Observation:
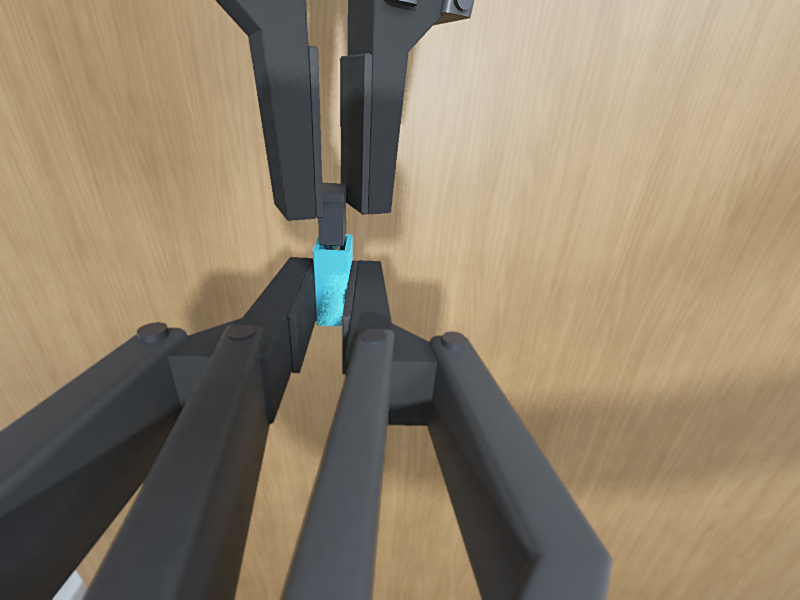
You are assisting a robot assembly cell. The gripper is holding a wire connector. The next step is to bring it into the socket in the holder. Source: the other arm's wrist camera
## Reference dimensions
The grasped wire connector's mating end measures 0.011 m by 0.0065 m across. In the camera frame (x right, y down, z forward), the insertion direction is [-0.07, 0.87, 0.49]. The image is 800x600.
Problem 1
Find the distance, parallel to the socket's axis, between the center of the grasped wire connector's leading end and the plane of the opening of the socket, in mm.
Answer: 0.4 mm

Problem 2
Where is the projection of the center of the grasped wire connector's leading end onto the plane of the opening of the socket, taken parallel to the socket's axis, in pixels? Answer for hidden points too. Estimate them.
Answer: (333, 240)

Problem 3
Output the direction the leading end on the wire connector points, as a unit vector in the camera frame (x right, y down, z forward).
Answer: [-0.07, 0.87, 0.49]

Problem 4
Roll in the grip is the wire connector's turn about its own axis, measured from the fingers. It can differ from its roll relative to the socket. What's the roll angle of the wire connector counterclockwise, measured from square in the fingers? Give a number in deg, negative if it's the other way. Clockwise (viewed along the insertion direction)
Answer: -25

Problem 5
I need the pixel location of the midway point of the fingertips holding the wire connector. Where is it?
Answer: (332, 208)

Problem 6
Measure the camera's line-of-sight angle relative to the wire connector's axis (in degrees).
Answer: 70°

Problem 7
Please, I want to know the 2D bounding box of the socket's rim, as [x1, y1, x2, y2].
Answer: [318, 234, 347, 250]

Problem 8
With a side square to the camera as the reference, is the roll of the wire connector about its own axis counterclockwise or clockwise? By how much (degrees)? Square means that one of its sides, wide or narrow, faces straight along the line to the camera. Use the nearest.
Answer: Clockwise, 6°

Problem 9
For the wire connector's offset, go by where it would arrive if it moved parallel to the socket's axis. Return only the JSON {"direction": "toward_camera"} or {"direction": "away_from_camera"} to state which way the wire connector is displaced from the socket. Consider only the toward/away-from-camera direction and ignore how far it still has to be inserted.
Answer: {"direction": "away_from_camera"}
